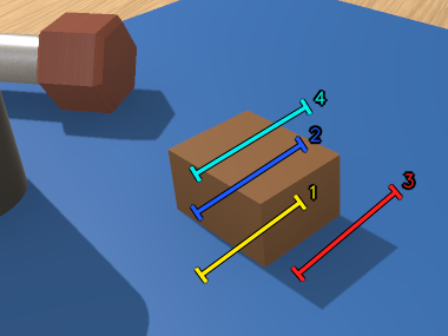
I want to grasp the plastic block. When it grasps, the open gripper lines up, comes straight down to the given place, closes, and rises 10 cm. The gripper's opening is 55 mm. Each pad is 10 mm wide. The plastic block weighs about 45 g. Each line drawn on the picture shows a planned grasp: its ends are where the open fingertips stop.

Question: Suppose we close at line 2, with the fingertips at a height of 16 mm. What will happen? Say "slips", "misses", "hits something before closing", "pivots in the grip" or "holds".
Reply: holds
